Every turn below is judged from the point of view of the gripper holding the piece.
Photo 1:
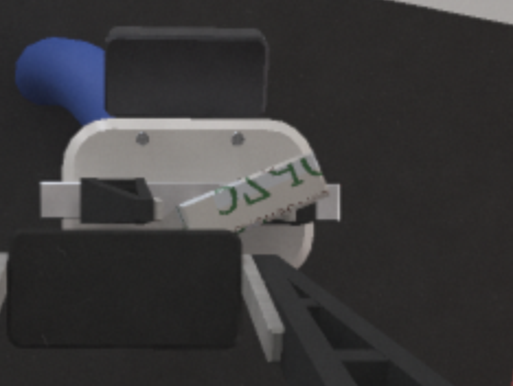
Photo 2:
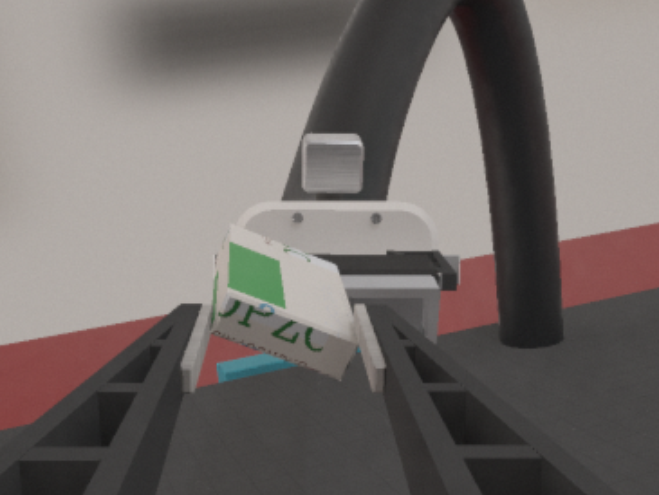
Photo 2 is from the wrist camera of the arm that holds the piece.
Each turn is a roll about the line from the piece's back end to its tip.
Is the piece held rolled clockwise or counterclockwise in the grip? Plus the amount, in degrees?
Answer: 23 degrees clockwise
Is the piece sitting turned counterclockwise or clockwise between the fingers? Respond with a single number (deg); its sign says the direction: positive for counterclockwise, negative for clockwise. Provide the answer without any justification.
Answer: -23
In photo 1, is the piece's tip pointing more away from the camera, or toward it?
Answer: Toward
